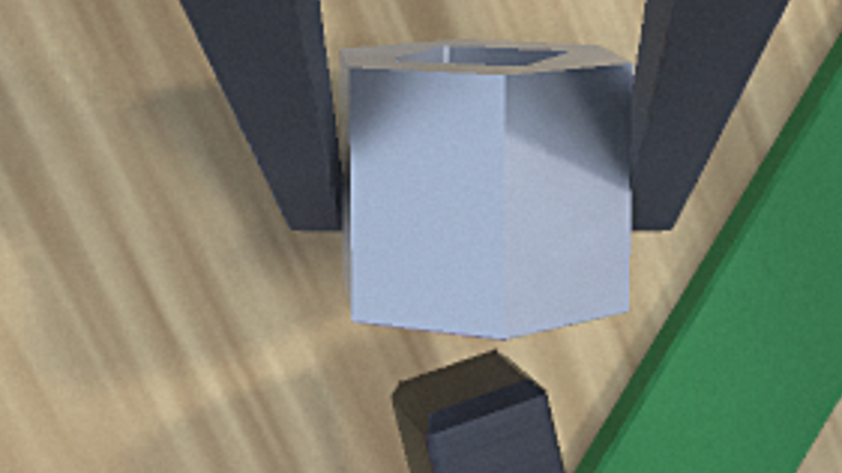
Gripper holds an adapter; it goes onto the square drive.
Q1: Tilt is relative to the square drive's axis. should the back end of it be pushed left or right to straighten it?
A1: left
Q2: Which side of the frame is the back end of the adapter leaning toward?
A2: Right
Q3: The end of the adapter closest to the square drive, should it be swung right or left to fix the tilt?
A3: It should be swung right.
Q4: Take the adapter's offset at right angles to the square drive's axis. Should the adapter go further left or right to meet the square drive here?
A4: left
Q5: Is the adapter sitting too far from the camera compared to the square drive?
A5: No
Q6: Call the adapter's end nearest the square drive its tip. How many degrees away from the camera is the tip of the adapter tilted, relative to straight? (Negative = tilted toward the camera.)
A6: -4°
